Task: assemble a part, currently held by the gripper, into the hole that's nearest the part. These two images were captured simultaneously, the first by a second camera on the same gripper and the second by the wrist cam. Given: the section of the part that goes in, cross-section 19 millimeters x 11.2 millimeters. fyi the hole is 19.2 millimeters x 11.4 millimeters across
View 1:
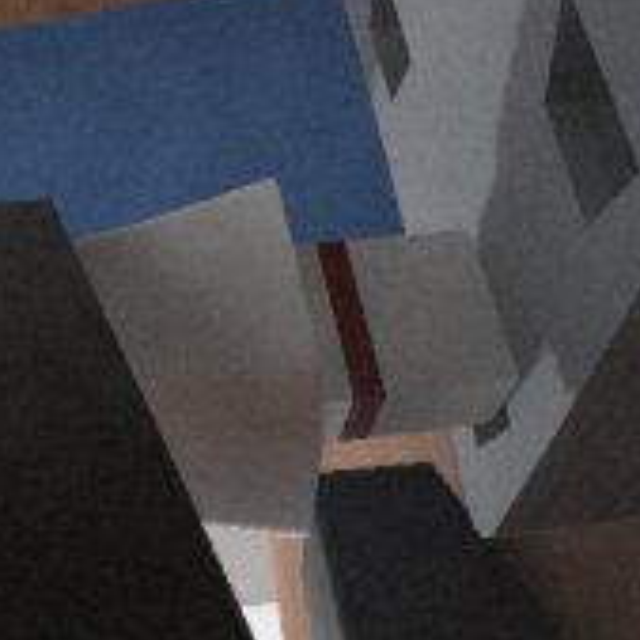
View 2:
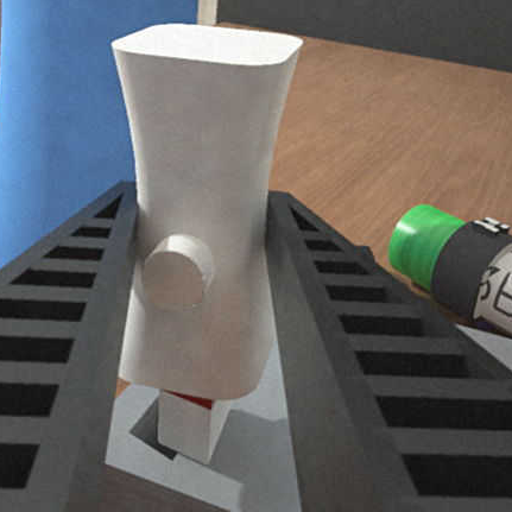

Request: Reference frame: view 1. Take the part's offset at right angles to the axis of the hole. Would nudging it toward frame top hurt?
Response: Yes
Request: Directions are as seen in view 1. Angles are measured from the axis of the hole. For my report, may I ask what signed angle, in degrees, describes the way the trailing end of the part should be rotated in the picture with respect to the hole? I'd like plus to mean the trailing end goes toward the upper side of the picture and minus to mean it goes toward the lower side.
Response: +1.6°
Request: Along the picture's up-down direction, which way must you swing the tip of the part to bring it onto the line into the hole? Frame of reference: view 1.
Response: Downward
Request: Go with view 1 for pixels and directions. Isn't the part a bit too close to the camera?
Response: Yes
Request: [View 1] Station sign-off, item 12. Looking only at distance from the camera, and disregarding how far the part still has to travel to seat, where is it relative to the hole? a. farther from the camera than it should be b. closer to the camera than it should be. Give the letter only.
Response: b
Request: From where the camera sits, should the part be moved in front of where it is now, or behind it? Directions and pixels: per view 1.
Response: behind
